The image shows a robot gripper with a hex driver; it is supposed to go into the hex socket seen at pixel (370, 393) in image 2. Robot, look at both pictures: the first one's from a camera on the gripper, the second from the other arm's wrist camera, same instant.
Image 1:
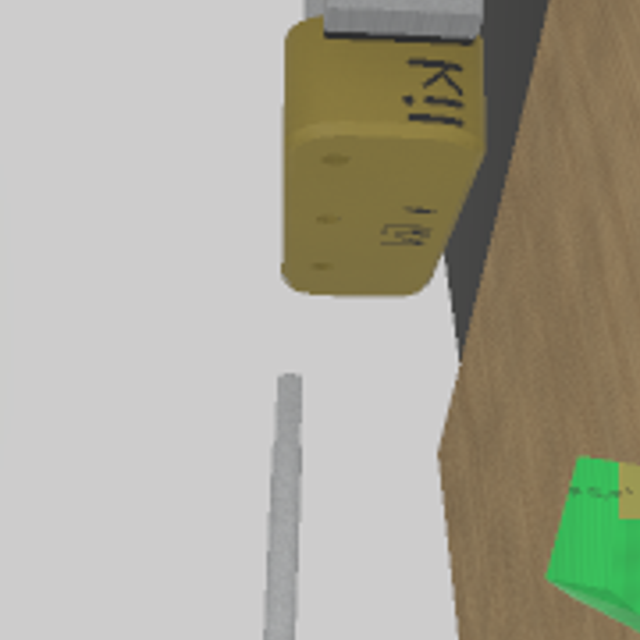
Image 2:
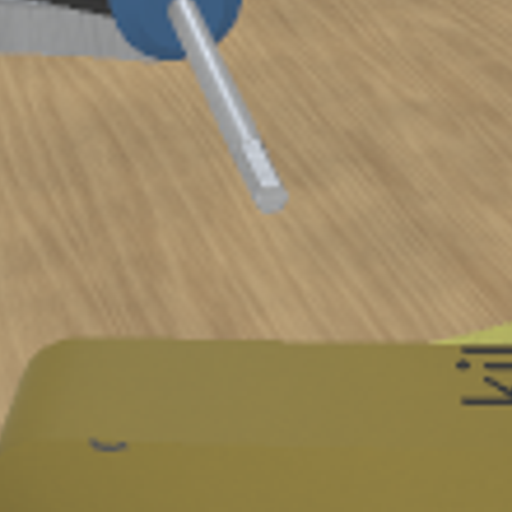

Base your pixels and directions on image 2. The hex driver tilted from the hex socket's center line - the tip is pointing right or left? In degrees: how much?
19 degrees right
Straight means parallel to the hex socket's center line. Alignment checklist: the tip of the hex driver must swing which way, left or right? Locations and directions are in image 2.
left
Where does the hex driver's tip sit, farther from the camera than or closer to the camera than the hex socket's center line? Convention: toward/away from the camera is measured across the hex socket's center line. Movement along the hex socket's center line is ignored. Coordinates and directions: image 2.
closer
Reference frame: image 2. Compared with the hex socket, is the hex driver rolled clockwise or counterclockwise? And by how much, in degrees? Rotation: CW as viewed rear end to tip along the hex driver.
Unclear from this view: somewhere between 13 degrees clockwise and 19 degrees counterclockwise. I'd look again from closer, or from another side.
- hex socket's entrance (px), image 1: (328, 219)
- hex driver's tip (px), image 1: (290, 379)
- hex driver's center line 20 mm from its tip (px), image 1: (284, 520)
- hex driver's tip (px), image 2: (272, 200)
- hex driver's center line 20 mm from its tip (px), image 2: (230, 112)
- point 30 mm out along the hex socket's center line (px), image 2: (383, 222)
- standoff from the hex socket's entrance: 25.7 mm
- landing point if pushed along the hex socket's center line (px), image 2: (243, 346)
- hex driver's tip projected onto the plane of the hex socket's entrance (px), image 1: (293, 191)
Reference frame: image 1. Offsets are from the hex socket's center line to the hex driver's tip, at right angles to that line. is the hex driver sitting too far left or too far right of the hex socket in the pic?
too far left
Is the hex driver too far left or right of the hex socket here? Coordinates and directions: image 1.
left
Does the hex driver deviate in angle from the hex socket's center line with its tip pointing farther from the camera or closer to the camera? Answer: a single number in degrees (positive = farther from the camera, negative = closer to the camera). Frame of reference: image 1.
+19
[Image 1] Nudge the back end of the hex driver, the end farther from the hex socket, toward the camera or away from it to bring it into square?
Away from it
